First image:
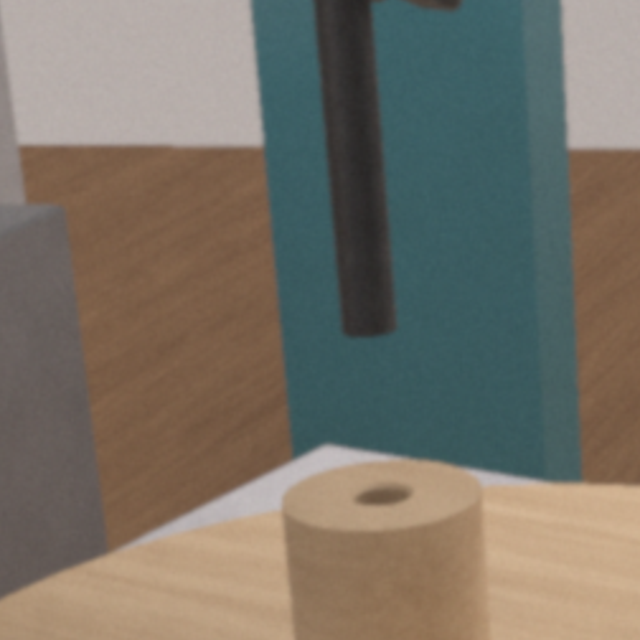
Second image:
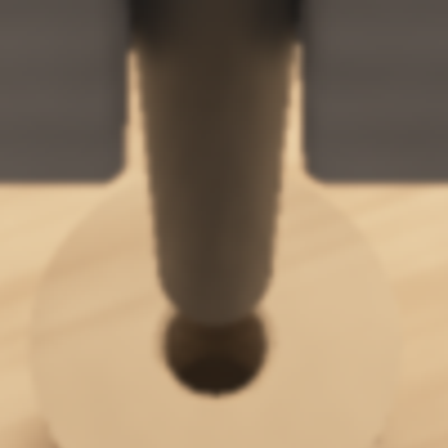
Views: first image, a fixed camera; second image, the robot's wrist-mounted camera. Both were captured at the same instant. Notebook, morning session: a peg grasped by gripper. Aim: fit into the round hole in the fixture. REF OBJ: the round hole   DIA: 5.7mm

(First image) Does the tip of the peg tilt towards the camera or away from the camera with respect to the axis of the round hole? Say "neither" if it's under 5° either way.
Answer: neither
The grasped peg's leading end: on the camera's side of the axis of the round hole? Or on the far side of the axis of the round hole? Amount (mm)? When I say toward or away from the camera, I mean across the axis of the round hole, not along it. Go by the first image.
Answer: 0 mm
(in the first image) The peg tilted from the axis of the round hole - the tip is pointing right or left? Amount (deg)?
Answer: 0°
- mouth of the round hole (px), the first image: (381, 494)
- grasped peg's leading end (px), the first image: (369, 329)
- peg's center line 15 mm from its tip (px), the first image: (356, 176)
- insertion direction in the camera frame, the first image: [0.10, 0.93, 0.36]
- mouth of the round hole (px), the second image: (215, 344)
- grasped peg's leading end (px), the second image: (215, 268)
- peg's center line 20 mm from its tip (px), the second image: (214, 148)
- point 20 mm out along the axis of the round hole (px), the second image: (215, 254)
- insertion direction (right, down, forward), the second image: [0.00, 0.16, 0.99]
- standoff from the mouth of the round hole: 17 mm
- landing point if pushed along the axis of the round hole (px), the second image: (214, 341)
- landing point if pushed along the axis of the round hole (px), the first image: (382, 493)
